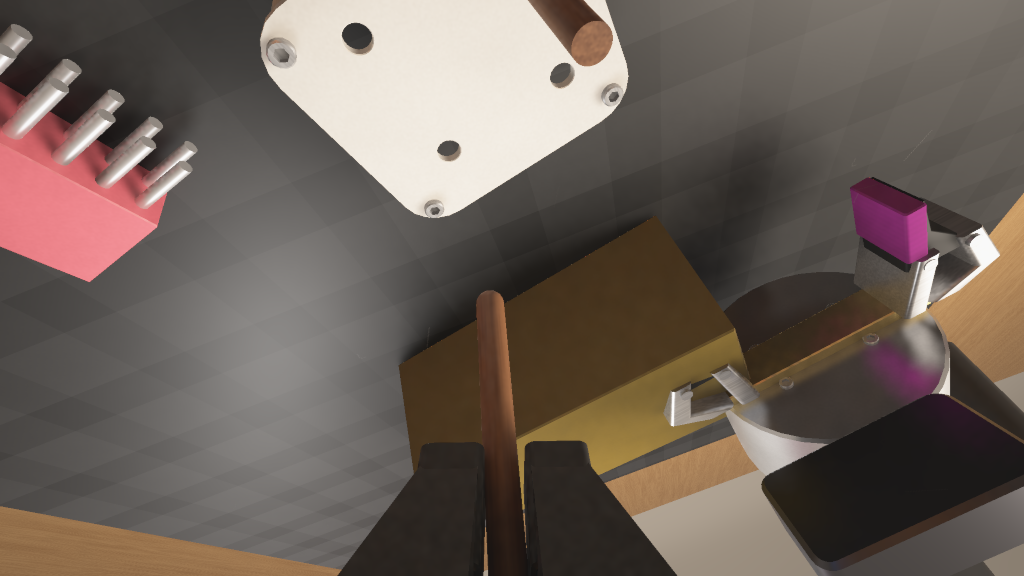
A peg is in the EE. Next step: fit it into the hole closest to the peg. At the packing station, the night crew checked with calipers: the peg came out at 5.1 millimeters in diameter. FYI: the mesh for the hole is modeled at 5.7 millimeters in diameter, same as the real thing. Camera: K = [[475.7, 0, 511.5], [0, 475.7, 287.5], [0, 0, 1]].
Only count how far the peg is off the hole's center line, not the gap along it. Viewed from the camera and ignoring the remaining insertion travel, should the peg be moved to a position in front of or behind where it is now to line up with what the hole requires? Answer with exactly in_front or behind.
in_front
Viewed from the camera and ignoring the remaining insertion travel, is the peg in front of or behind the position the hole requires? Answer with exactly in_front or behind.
behind
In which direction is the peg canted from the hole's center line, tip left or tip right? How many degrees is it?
11° right
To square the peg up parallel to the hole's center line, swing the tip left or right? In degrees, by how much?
11° left
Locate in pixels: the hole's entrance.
(449,151)
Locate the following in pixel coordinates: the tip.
(489,293)
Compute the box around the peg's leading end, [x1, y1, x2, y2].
[483, 289, 495, 297]
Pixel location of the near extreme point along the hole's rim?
(445,141)
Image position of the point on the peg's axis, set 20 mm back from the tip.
(495,390)
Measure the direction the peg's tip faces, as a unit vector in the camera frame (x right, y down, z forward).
[-0.08, -0.77, 0.63]
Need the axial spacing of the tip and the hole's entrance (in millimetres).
43.0
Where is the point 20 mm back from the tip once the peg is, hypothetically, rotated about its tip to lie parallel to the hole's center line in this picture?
(518,386)
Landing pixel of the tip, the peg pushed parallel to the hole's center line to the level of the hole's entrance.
(447,161)
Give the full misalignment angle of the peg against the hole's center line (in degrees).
11
